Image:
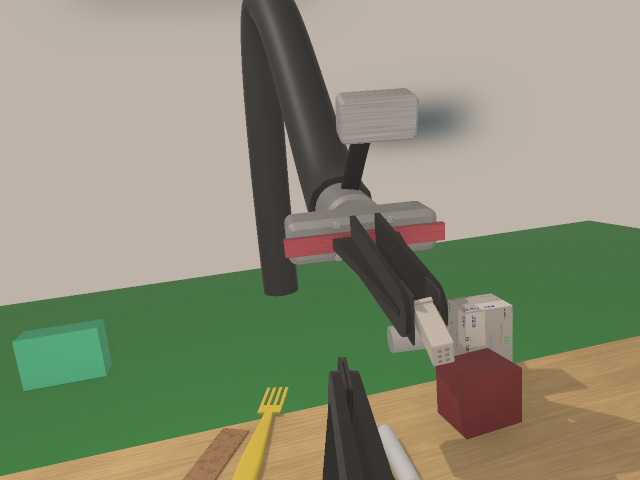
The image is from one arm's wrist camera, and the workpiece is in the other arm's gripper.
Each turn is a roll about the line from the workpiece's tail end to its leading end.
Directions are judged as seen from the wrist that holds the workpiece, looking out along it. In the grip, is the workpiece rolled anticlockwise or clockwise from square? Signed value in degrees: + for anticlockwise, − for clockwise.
-8
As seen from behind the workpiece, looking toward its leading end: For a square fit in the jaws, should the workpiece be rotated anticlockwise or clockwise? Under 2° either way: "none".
anticlockwise
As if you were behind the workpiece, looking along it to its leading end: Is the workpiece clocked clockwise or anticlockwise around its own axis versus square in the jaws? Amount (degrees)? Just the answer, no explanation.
clockwise, 8°
